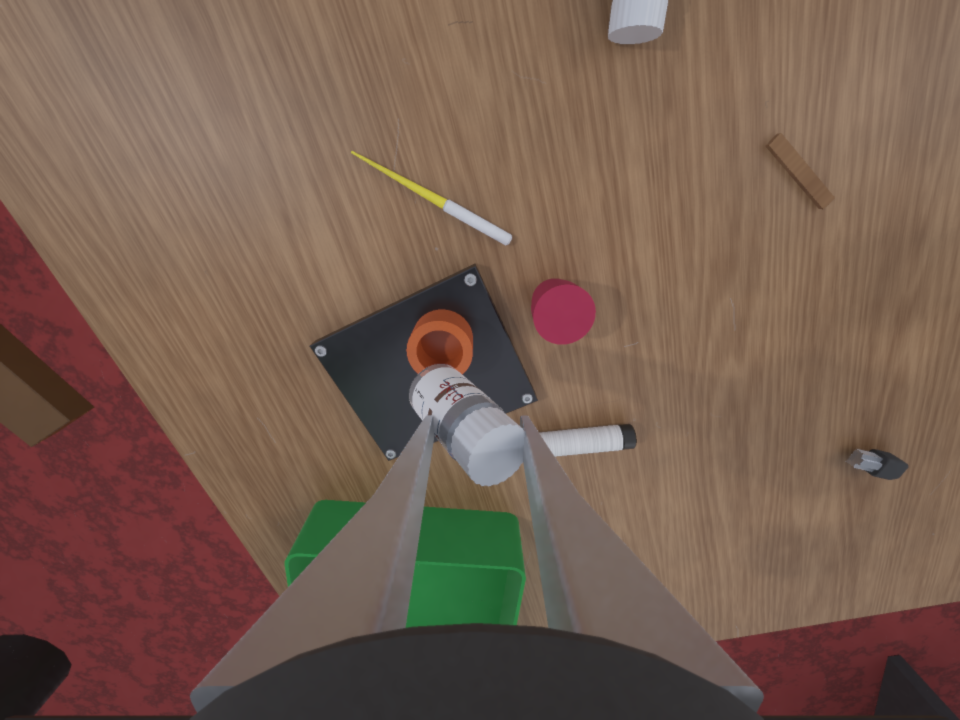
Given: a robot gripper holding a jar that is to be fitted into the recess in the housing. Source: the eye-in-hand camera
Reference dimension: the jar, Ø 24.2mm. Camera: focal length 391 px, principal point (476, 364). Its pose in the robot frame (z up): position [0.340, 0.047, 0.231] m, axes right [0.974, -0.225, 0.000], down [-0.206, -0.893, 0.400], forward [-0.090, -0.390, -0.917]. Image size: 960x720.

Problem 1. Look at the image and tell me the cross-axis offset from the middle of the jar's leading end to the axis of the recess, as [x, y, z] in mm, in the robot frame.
[-2.7, -2.5, 0.0]
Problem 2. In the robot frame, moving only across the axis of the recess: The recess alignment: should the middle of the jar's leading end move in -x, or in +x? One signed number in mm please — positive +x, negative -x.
-2.7
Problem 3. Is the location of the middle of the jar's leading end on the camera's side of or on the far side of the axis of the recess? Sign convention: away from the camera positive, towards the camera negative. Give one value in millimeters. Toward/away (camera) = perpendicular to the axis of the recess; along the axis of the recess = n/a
-3.5
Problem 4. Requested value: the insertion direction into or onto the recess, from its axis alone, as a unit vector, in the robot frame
[0.00, 0.00, -1.00]
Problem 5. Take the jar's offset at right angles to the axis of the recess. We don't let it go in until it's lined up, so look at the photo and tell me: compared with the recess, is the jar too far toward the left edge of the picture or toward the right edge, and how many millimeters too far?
Toward the right edge, 1.3 mm
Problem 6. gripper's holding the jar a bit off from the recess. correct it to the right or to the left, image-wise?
to the left
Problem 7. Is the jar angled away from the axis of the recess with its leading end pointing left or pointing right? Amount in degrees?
left, 28.5°
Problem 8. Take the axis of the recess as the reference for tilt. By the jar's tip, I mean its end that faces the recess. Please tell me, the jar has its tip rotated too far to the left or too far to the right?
Too far to the left.
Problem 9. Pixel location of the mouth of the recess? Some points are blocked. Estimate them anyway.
(439, 352)
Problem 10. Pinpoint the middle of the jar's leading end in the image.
(434, 388)
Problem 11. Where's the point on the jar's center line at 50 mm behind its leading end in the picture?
(496, 452)
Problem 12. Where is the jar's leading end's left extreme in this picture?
(412, 388)
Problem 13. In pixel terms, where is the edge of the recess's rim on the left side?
(416, 347)
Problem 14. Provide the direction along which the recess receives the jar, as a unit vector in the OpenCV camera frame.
[0.00, -0.40, 0.92]
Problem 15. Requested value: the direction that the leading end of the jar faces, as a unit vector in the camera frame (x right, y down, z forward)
[-0.49, -0.37, 0.79]
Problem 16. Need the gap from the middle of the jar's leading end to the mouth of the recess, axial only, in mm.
48.8 mm
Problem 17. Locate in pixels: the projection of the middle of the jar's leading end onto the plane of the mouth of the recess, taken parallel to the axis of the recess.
(443, 347)
